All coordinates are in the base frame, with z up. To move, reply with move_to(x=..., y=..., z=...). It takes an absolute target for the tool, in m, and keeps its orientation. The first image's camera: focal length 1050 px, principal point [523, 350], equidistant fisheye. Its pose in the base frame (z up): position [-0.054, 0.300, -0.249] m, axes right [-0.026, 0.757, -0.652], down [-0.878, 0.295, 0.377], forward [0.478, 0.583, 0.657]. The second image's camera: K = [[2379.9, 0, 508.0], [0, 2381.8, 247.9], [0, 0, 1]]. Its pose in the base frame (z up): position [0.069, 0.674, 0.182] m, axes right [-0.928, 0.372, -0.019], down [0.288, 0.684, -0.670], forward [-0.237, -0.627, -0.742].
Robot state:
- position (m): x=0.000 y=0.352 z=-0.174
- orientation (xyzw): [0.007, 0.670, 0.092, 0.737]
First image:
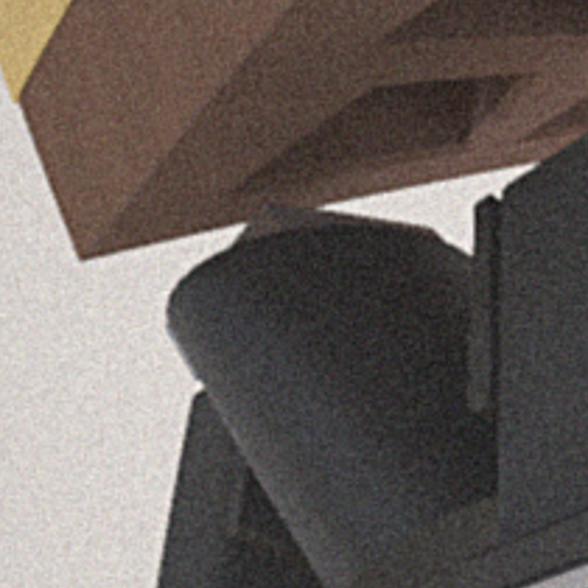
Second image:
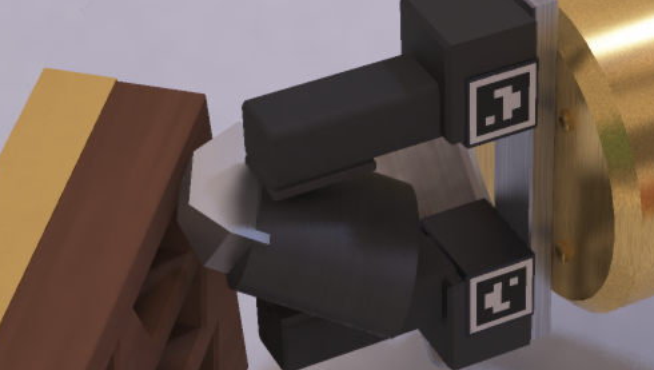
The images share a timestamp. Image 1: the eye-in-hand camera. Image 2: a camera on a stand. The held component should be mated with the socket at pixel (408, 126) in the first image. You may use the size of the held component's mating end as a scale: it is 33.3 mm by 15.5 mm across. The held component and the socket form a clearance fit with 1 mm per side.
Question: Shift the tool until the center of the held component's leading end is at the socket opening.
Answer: move_to(x=0.006, y=0.356, z=-0.190)
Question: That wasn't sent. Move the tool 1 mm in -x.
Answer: move_to(x=-0.001, y=0.352, z=-0.174)
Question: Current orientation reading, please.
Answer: [0.007, 0.670, 0.092, 0.737]
